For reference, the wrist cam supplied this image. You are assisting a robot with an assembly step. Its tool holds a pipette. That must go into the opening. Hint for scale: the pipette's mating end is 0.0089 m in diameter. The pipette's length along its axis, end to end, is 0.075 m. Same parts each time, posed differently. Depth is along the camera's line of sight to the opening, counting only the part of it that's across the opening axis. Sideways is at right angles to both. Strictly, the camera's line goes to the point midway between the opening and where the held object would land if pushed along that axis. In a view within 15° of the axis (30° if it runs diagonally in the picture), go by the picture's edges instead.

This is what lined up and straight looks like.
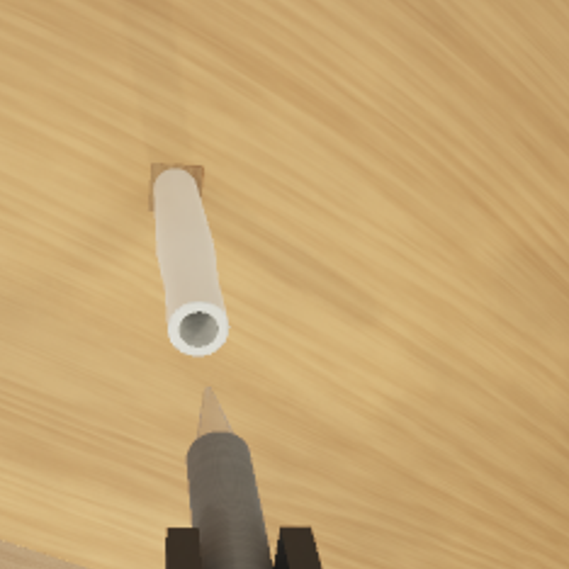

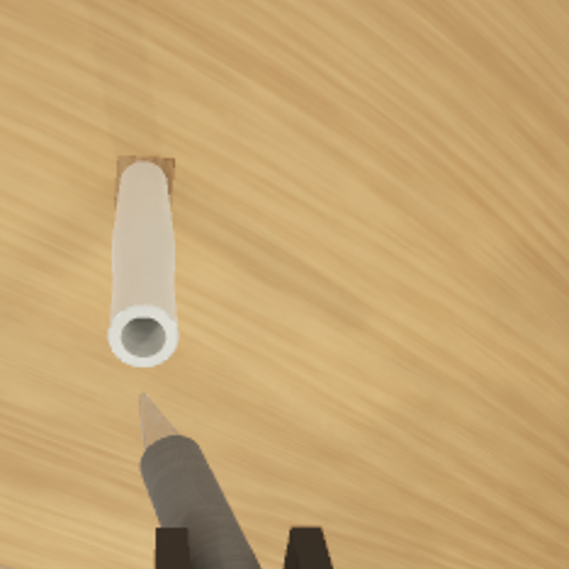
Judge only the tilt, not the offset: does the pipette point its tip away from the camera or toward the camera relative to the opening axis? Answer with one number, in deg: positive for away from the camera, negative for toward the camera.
+1

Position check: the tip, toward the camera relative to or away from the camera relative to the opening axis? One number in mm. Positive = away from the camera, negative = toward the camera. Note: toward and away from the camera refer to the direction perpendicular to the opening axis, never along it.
+9
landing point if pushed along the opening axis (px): [142, 372]
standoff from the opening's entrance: 10 mm

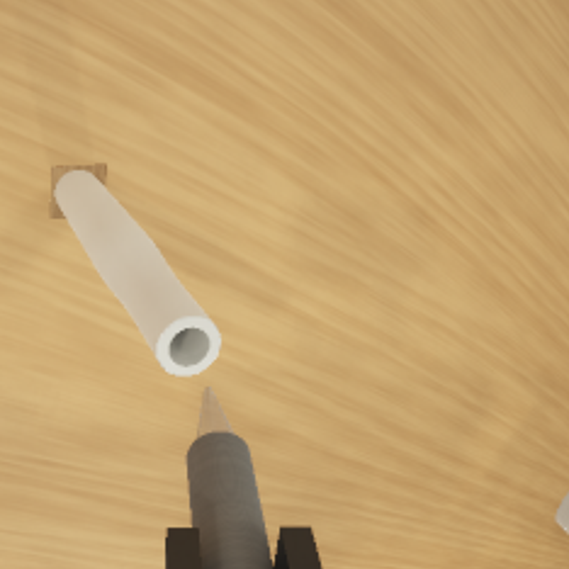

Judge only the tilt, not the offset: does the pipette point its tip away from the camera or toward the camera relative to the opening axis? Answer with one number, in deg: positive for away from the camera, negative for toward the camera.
+8

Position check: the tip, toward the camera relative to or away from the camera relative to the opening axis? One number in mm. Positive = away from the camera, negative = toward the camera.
+3
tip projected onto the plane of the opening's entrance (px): [188, 360]
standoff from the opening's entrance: 13 mm

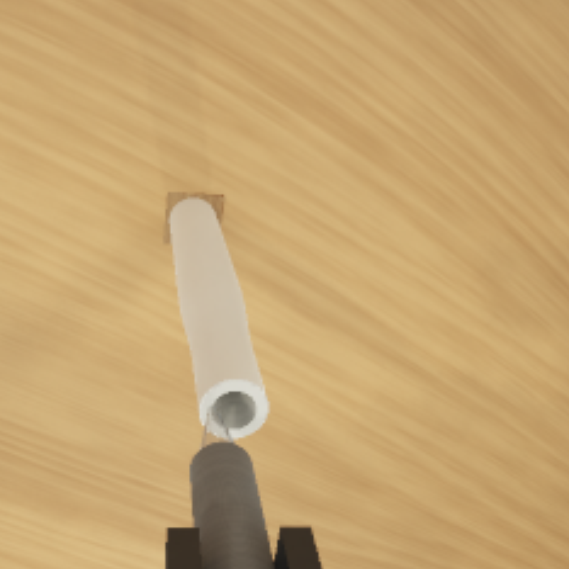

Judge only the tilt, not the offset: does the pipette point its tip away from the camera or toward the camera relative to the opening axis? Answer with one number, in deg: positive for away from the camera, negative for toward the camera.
+5

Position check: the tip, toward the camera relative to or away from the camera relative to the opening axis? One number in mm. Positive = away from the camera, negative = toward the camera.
-2
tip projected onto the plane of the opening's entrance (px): [212, 408]
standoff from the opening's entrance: 0 mm

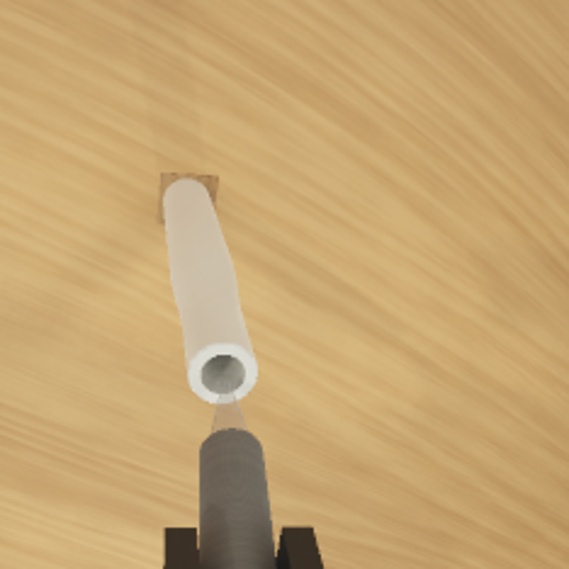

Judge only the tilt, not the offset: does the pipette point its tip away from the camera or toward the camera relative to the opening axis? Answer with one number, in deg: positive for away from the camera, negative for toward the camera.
-1

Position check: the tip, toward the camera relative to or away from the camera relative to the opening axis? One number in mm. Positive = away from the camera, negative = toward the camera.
0
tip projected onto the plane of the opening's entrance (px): [224, 374]
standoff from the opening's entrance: 4 mm

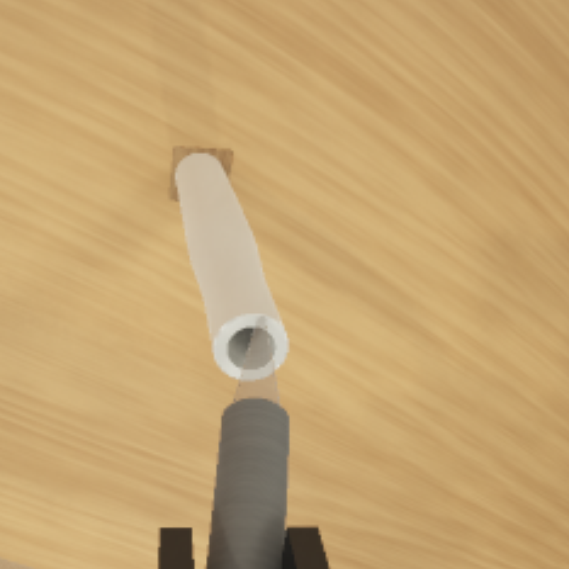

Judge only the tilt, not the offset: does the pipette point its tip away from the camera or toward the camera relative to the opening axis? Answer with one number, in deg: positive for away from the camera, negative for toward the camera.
-16

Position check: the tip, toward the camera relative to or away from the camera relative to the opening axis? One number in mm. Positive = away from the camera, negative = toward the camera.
-6
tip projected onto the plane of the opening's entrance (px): [260, 317]
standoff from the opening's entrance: 1 mm

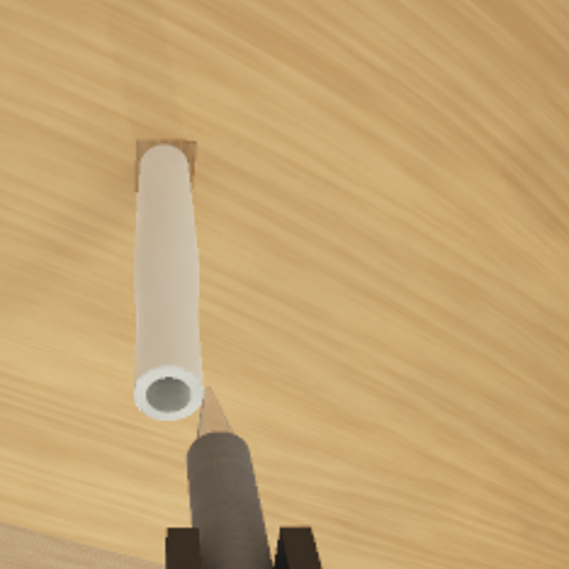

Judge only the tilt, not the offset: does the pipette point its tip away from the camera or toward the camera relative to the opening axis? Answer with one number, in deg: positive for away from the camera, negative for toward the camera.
+8

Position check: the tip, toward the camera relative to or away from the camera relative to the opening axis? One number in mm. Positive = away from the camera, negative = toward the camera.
-2
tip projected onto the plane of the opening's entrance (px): [207, 384]
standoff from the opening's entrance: 2 mm

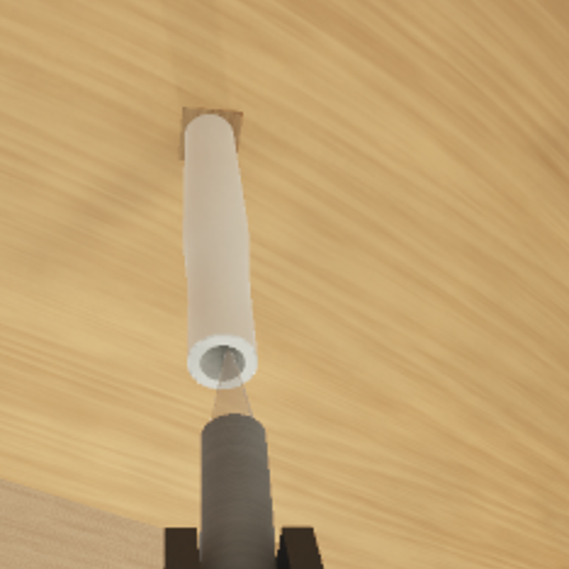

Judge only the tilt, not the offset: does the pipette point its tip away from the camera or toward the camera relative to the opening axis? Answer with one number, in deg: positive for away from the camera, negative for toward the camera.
0

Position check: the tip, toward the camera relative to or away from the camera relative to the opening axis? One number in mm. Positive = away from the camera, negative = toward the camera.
-6
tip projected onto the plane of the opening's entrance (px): [228, 341]
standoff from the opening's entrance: 4 mm
